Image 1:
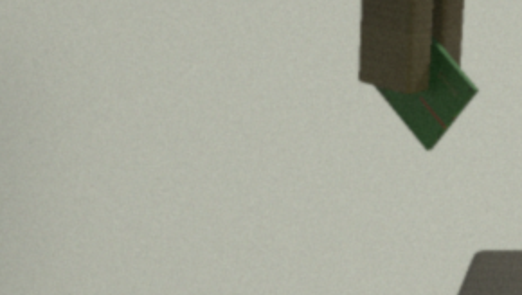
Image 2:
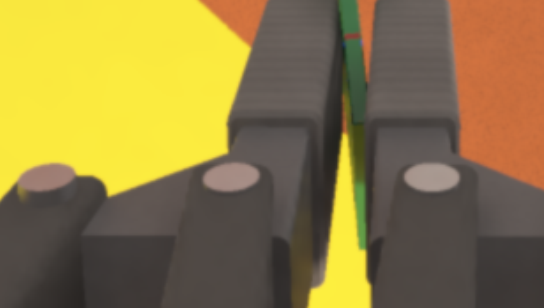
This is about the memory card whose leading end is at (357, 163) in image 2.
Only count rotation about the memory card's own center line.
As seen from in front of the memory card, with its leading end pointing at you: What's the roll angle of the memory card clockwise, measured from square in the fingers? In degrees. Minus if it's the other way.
7.3
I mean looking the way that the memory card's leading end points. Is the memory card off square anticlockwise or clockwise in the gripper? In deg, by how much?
7.3 degrees anticlockwise
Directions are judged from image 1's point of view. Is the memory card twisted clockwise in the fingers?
Yes
